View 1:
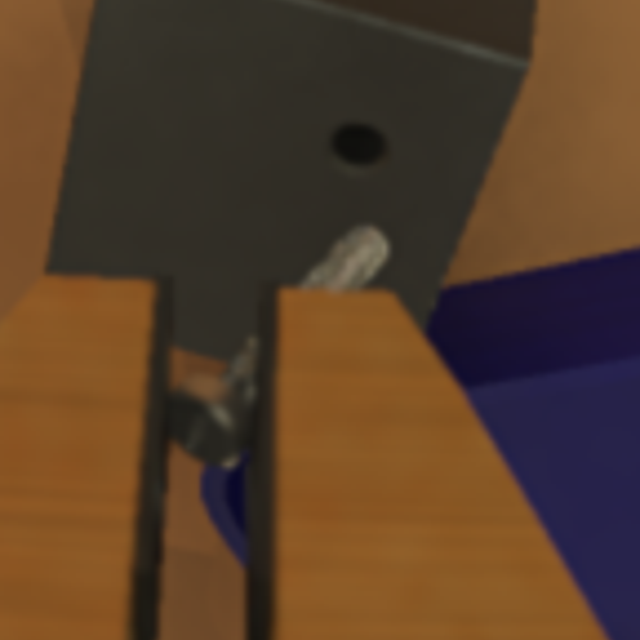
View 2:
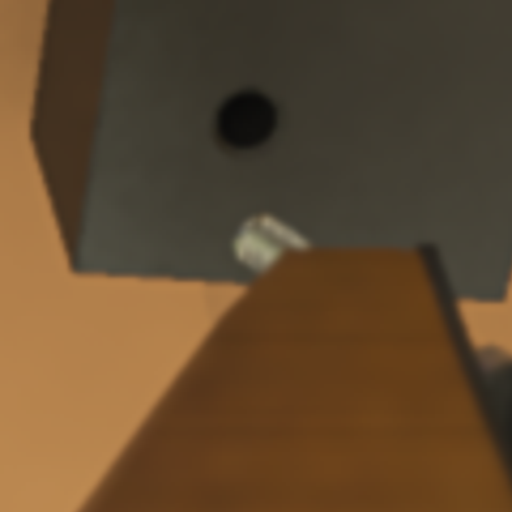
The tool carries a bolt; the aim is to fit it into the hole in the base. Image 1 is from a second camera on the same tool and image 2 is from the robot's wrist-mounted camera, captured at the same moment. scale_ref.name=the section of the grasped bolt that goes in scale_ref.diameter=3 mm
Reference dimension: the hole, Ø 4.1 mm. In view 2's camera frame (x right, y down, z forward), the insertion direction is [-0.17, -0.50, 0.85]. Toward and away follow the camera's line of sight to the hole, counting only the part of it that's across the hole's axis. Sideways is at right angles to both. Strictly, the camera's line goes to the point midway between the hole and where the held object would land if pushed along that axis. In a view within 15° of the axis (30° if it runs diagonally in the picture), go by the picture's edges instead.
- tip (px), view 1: (369, 242)
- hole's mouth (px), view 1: (357, 149)
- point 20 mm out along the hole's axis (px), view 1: (313, 339)
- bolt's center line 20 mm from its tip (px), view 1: (210, 419)
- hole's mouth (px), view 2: (249, 123)
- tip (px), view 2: (255, 237)
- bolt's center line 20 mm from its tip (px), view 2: (482, 402)
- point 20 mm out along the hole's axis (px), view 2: (336, 262)
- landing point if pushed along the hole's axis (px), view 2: (211, 156)
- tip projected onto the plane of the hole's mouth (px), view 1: (392, 132)
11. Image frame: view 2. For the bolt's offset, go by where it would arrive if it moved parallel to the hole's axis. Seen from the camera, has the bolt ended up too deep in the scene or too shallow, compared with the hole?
Too deep
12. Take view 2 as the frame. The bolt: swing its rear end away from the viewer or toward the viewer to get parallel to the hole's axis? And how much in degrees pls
toward, 12 deg
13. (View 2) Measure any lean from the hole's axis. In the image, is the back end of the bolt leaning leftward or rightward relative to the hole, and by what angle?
Rightward, 17°
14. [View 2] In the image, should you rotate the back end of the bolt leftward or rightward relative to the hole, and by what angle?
Leftward, 17°
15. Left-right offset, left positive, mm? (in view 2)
3 mm
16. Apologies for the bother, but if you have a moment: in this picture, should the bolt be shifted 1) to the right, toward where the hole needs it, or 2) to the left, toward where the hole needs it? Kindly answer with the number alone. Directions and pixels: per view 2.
1
